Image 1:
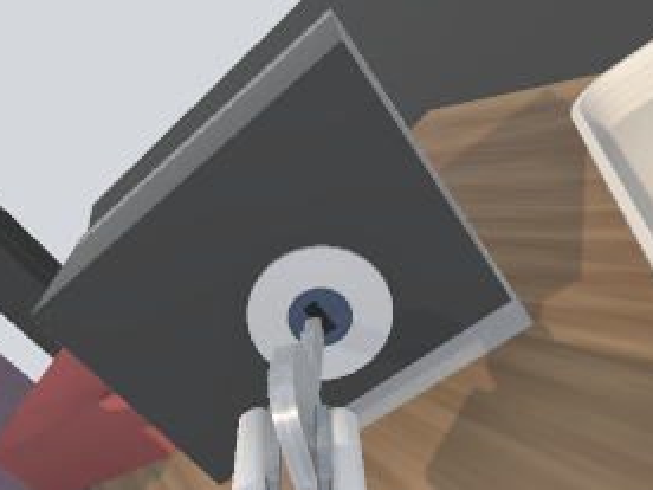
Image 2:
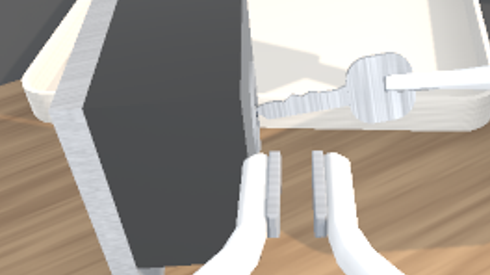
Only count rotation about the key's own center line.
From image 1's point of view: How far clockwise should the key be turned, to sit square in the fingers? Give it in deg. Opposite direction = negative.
+15
